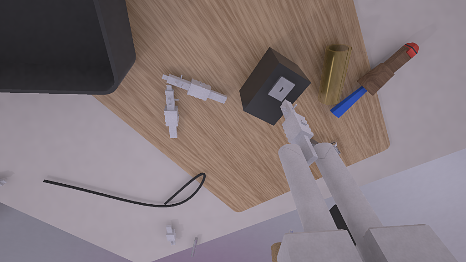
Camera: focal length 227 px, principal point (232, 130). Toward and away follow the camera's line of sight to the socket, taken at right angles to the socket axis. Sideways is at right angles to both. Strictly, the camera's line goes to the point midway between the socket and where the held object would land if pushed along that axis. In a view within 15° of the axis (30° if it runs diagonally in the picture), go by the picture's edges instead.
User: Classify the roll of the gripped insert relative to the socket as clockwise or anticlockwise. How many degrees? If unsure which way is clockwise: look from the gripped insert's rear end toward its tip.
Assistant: Unclear from this view: somewhere between 18.0 degrees clockwise and 32.0 degrees anticlockwise. I'd look again from closer, or from another side.

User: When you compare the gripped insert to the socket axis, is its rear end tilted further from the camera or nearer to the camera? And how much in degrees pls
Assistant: further, 0.1 degrees

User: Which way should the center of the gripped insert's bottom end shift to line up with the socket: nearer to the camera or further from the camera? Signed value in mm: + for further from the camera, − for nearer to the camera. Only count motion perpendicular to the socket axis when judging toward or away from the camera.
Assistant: -1.2

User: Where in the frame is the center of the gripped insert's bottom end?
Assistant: (284, 101)

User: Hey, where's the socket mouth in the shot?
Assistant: (281, 89)

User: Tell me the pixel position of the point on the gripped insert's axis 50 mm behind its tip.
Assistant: (306, 151)

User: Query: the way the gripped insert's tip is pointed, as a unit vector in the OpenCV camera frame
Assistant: [-0.07, -0.63, 0.78]

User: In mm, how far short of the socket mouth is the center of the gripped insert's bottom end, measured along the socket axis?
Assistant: 13.5 mm

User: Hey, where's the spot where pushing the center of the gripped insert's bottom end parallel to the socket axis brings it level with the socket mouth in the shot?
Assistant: (279, 92)
